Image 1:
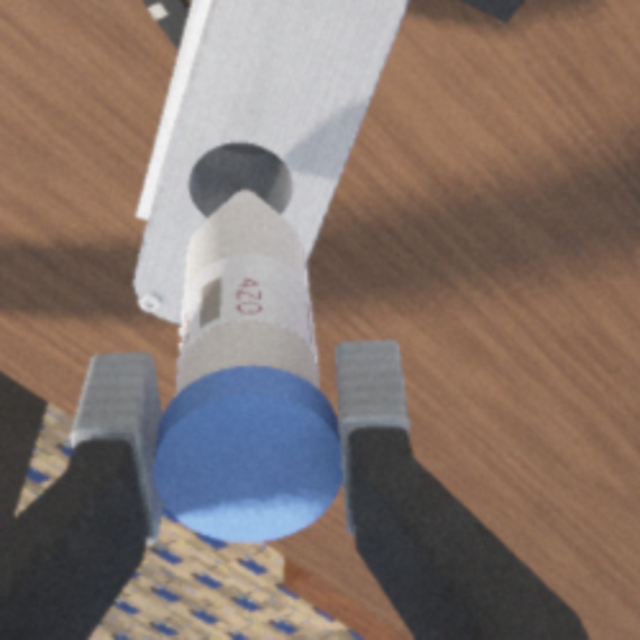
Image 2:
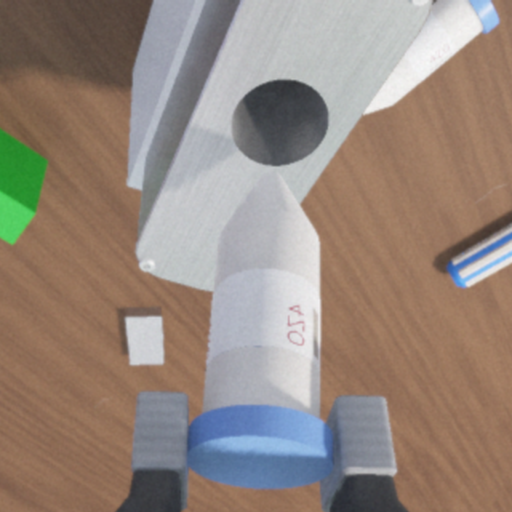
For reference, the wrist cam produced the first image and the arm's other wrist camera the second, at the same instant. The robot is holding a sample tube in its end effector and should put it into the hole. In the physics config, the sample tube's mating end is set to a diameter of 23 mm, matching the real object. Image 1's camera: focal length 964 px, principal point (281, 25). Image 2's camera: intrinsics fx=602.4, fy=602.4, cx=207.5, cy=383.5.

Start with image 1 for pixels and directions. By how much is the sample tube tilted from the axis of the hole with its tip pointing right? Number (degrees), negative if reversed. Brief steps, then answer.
Tip at (245, 202)
50 mm back along its center line: (247, 358)
If it were straight, that would be at (230, 375)
The difference has a component of 15.7 px right
At about 5.93 px/mm, that's 15.7 / 5.93 = 2.6 mm
Its back end leans asin(2.6 / 50) = 3° that way, so its tip points left
Answer: -3
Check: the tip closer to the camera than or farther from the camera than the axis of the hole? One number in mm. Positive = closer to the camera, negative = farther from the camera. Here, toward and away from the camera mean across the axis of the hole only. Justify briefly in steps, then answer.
Image 1: tip at (245, 202), hole at (240, 186)
Image 2: tip at (270, 180), hole at (279, 125)
Let g be the gap along the axis, d the offset away from image 1's camera, and s the offset to the right in image 1
s ≈ 1.2 mm
In image 1 it looks 3.2 mm out along the axis: 0.57 g + 0.82 d = 3.2
In image 2 it looks 12.2 mm out along the axis: 0.58 g - 0.77 d - 0.28 s = 12.2
Solving: g = 13.9 mm, d = -5.8 mm
Answer: 5.8
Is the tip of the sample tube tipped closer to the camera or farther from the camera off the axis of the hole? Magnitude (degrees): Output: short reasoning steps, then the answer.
Tip at (245, 202)
50 mm back along its center line: (247, 358)
If it were straight, that would be at (230, 375)
The difference has a component of 17.3 px closer to the camera
At about 4.49 px/mm, that's 17.3 / 4.49 = 3.9 mm
Its back end leans asin(3.9 / 50) = 4° that way, so its tip points farther from the camera
Answer: 4° farther
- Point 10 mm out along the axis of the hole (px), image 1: (238, 212)
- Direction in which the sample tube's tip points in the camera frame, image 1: [-0.04, -0.35, 0.93]
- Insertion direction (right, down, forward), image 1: [0.02, -0.42, 0.91]
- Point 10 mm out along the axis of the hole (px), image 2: (281, 151)
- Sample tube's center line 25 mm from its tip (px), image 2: (267, 260)
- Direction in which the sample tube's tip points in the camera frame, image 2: [0.08, -0.88, 0.47]
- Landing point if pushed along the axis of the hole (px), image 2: (268, 144)
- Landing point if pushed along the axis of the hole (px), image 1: (248, 166)
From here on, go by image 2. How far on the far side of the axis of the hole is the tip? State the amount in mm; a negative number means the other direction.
5.0
